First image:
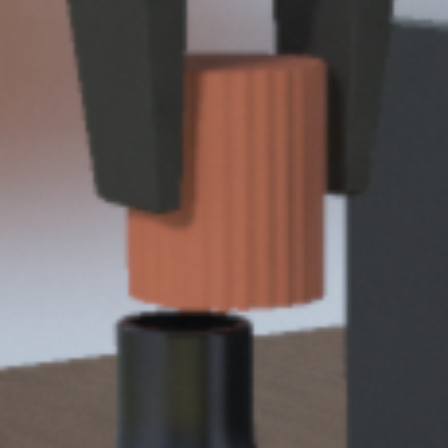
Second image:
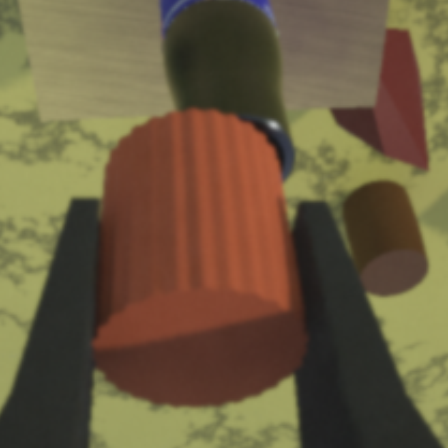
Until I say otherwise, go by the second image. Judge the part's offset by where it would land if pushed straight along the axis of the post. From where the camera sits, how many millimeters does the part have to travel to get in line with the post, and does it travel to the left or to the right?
6.6 mm, to the right
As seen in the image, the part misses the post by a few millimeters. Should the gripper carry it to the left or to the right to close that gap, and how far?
To the right, 6.6 mm
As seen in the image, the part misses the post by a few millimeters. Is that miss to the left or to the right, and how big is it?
To the left, 6.6 mm
